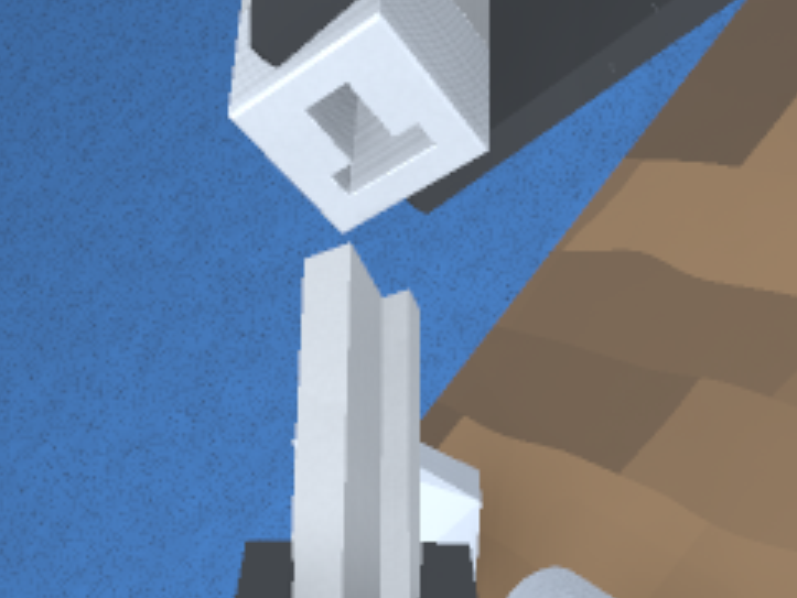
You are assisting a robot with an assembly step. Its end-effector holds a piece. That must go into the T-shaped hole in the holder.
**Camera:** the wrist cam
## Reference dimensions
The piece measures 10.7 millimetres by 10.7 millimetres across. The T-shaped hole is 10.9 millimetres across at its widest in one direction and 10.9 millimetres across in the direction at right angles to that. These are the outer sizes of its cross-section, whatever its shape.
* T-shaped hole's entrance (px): x=359, y=136
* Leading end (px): x=350, y=288
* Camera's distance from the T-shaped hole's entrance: 14.3 cm
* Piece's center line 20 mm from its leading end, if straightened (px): x=339, y=451
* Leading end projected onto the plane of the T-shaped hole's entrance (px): x=356, y=182

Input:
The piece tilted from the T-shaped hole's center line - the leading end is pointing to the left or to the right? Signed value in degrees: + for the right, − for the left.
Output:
-2

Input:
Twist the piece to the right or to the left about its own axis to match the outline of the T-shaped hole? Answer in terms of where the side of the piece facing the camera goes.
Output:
Left

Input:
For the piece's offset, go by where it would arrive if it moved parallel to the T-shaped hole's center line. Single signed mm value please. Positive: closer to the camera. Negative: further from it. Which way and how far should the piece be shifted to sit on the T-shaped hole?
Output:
5.7

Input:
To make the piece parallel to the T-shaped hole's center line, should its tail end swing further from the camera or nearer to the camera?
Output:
Further

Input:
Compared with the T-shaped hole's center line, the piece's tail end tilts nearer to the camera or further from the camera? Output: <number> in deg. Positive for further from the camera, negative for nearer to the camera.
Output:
-2
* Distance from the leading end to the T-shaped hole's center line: 5.7 mm
